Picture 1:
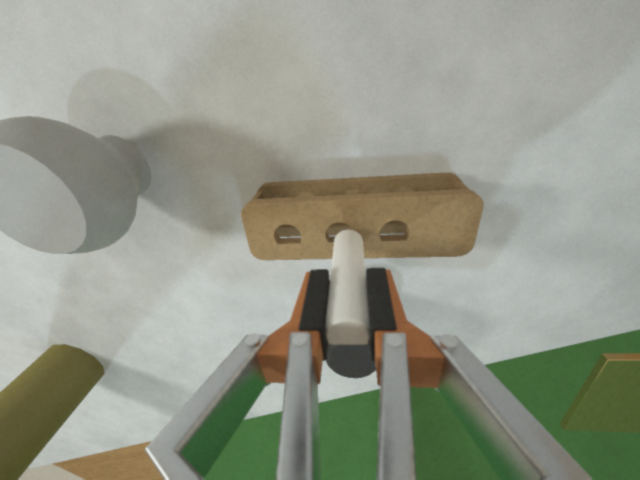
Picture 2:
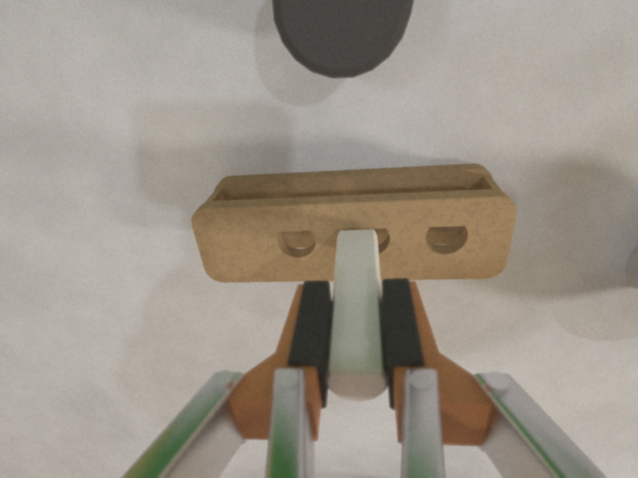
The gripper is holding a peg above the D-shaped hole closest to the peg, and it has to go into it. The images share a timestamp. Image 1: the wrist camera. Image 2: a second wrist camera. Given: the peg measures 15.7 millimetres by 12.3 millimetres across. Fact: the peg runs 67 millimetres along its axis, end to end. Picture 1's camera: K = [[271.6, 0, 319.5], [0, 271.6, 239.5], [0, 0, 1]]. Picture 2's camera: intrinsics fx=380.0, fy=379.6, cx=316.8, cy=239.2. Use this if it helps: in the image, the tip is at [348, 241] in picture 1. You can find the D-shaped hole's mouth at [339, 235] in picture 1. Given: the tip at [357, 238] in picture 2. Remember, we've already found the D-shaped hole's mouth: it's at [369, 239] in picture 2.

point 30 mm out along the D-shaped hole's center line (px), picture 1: [337, 266]
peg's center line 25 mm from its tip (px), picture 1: [348, 267]
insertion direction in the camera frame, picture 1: [0.09, -0.51, 0.85]
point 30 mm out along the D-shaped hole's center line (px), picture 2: [371, 284]
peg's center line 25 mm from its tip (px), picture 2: [356, 278]
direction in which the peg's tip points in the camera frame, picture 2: [0.09, -0.54, 0.84]
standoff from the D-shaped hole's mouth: 3.4 mm
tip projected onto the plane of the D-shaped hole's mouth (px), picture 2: [357, 234]
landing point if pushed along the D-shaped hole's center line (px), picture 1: [348, 238]
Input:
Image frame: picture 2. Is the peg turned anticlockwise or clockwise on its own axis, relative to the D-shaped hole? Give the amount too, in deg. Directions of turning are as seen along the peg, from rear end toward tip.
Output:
1° anticlockwise
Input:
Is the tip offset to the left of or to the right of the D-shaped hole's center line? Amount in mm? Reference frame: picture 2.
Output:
4.9 mm left
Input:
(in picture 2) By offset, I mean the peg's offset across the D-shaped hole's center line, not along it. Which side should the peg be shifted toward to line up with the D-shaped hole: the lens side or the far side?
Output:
the far side
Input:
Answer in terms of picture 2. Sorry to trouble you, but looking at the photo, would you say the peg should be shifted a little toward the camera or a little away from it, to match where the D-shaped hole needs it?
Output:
away
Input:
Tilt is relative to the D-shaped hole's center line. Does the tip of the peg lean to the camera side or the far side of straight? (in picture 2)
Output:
It leans to the camera side, by 2°.
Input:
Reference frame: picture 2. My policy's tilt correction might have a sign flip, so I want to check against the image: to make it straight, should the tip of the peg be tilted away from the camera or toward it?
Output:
The tip should be tilted away from the camera.
